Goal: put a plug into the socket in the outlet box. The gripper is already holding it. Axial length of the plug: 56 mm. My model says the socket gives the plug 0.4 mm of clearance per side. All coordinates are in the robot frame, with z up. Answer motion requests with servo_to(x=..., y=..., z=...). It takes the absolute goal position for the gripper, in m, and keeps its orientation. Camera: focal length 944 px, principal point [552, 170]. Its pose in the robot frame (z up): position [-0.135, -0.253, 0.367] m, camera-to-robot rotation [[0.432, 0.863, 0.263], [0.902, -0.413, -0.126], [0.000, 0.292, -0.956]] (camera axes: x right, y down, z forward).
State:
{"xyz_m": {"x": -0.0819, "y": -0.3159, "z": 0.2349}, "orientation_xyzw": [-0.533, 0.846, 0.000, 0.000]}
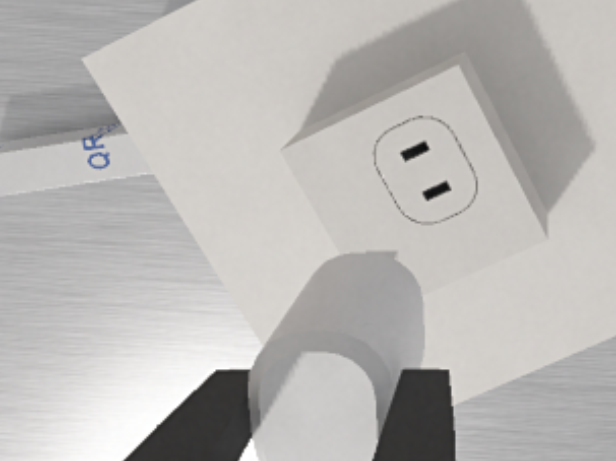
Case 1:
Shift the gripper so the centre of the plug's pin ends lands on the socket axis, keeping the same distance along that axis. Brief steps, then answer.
Now at {"x": -0.0819, "y": -0.3159, "z": 0.2349}
Move by {"x": -0.0017, "y": -0.0001, "z": 0.0000}
x: -0.0819 - 0.0017 = -0.0836
y: -0.3159 - 0.0001 = -0.3160
z: 0.2349 + 0.0000 = 0.2349
Answer: servo_to(x=-0.0836, y=-0.3160, z=0.2349)
